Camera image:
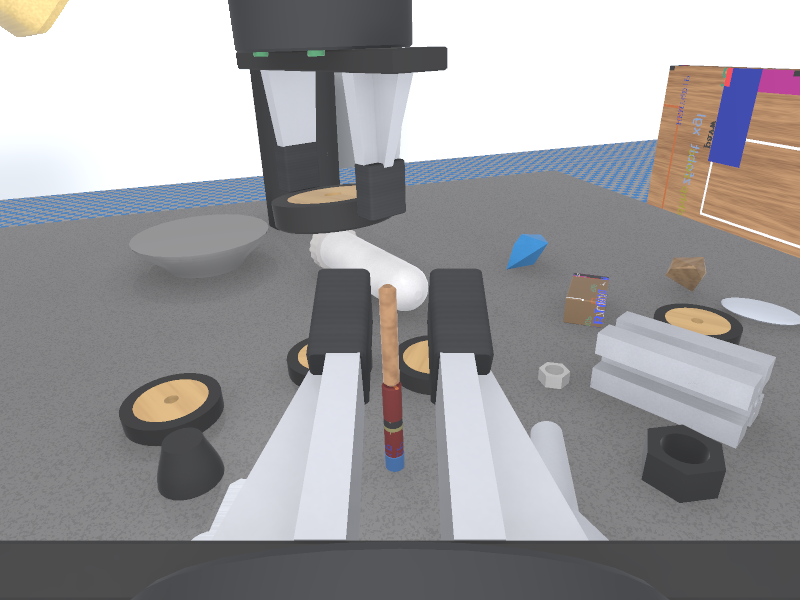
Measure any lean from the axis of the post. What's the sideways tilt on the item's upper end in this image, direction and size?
Left, 4°
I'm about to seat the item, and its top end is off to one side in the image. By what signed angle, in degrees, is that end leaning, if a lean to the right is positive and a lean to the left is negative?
-4°
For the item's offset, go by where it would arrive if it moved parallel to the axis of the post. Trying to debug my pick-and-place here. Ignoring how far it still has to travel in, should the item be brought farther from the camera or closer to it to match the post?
Closer
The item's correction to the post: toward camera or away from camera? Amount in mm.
Toward camera, 25.0 mm.
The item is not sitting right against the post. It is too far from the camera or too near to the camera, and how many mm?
Too far from the camera, by 25.0 mm.
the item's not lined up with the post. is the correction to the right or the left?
to the right
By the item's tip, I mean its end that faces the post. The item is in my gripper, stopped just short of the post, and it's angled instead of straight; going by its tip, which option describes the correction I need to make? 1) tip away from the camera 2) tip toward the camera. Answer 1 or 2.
1
